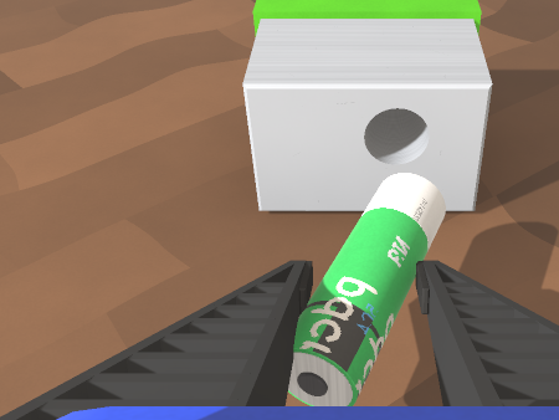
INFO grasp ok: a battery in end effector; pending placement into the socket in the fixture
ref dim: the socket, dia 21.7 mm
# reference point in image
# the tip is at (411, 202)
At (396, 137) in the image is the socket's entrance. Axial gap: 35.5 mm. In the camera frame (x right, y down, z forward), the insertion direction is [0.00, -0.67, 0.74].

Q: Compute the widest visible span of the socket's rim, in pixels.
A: 65 px

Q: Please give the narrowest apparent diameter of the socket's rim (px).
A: 56 px

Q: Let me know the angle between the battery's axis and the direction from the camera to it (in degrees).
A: 41°

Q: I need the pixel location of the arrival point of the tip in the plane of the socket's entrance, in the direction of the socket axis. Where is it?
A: (406, 137)

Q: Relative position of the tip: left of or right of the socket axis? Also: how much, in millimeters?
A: Right, 3.2 mm

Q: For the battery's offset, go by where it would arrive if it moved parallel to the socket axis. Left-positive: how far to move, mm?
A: 3.2 mm

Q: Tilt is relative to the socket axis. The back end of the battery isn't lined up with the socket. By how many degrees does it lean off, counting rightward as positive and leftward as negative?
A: -21°
